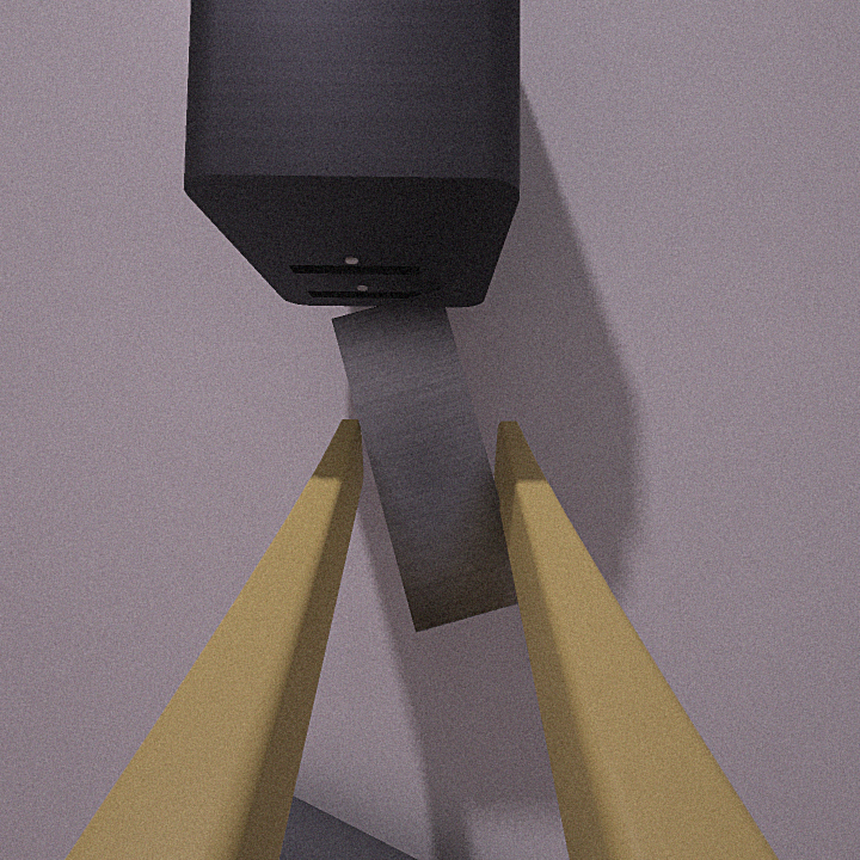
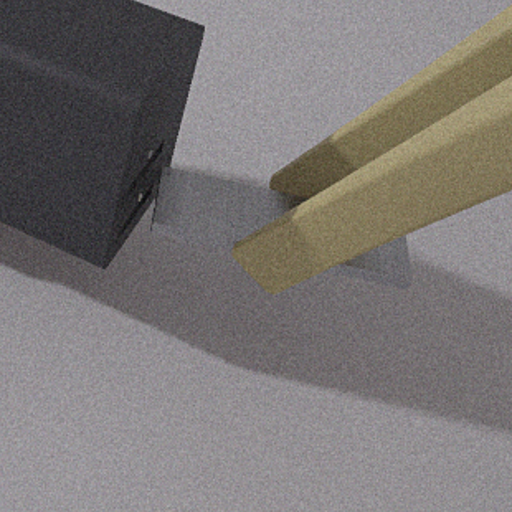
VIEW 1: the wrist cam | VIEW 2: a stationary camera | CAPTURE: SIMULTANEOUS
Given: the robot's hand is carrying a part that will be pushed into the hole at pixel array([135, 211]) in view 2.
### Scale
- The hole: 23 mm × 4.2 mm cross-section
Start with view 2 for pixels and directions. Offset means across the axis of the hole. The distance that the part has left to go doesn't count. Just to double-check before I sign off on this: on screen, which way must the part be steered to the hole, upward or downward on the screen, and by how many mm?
Downward, 5.3 mm
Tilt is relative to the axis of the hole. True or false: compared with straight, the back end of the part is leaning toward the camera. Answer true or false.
false
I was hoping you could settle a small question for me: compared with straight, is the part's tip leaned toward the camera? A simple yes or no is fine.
Yes
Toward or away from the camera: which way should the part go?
Toward the camera
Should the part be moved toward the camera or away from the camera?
toward the camera
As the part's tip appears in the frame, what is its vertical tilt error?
Tip tilted down
